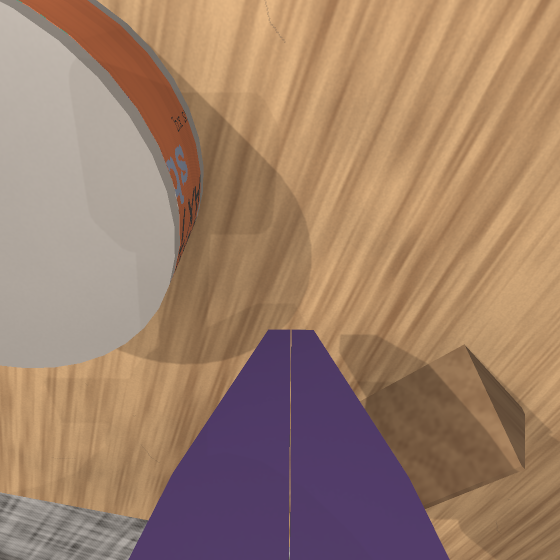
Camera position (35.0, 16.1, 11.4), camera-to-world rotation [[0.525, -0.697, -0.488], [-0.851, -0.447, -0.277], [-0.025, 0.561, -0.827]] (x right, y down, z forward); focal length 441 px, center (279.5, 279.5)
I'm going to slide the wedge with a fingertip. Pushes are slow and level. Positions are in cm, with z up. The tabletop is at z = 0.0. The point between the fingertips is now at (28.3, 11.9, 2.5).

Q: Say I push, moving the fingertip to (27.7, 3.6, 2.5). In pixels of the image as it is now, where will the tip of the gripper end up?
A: (496, 452)

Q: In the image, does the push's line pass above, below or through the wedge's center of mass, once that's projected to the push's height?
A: Above it

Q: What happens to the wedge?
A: It slides, and turns clockwise by about 45° (seen from above).
